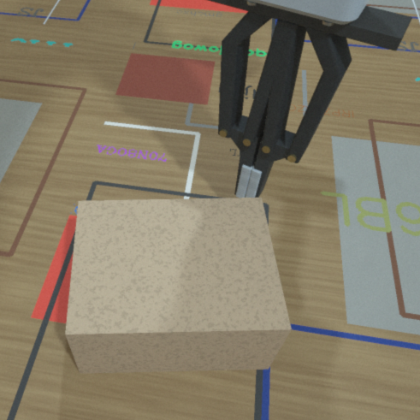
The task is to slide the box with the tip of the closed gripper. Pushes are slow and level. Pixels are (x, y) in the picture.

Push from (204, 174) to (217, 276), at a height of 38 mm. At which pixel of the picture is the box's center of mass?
(172, 284)

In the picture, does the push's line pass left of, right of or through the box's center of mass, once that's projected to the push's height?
Right of it

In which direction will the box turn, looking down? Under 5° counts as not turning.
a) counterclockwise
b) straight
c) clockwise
c
